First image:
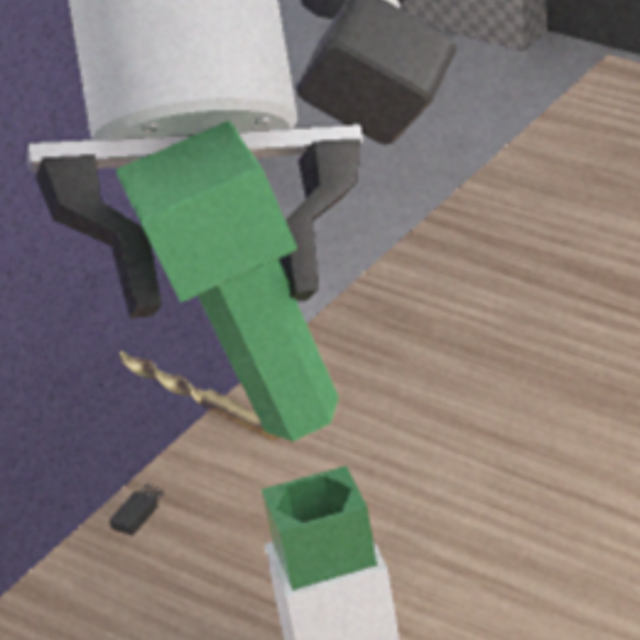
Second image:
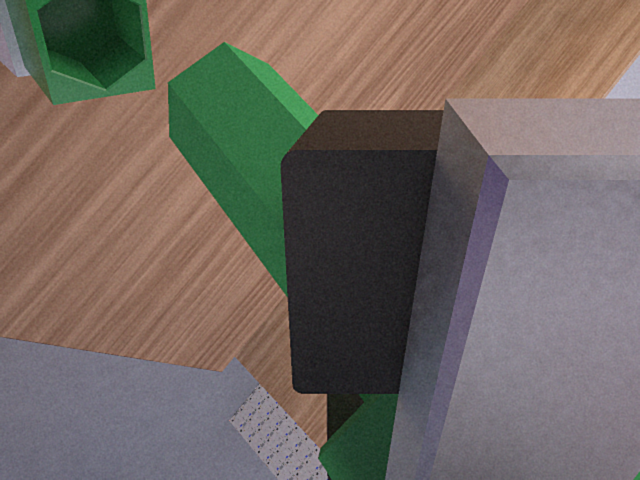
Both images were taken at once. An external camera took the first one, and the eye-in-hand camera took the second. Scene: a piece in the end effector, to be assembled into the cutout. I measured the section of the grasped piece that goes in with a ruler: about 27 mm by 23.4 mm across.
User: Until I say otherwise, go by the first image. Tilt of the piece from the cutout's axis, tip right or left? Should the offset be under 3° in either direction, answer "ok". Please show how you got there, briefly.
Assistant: Tip at (302, 414)
50 mm back along its center line: (246, 295)
If it were straight, that would be at (277, 285)
The difference has a component of 32.1 px left
At about 3.25 px/mm, that's 32.1 / 3.25 = 9.9 mm
Its back end leans asin(9.9 / 50) = 11° that way, so its tip points right
Answer: Right

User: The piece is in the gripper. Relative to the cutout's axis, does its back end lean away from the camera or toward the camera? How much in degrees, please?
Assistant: Toward, 2°

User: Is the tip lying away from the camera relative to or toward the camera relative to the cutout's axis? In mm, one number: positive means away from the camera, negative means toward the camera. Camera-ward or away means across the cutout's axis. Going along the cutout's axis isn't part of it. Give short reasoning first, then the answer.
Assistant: The first image: tip at (302, 414), cutout at (313, 498)
The second image: tip at (219, 100), cutout at (97, 37)
Let g be the gap along the axis, d the offset away from the first image's camera, and s the offset to the right in the first image
s ≈ 1.5 mm
In the first image it looks 27.9 mm out along the axis: 0.8 g + 0.6 d = 27.9
In the second image it looks 23.8 mm out along the axis: 0.41 g - 0.67 d - 0.61 s = 23.8
Solving: g = 42.9 mm, d = -10.7 mm
Answer: -10.7

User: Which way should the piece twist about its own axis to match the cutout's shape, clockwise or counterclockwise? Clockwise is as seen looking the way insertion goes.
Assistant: Clockwise

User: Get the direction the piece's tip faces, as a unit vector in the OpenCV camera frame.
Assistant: [0.23, 0.73, 0.64]

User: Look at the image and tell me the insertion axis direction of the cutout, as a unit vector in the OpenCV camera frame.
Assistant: [0.05, 0.80, 0.60]

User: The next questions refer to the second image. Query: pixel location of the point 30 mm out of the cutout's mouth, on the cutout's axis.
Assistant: (147, 84)

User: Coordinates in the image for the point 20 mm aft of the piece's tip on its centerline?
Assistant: (269, 159)

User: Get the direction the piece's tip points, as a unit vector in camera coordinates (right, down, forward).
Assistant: [-0.59, -0.71, 0.38]

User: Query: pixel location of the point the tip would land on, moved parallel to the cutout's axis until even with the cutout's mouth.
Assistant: (138, 34)

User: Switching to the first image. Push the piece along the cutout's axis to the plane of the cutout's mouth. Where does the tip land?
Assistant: (321, 515)

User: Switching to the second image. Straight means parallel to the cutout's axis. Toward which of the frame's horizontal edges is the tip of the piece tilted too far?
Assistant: Toward the top edge

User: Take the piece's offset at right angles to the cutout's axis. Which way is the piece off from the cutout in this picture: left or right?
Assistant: right

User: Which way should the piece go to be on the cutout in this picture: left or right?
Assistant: left
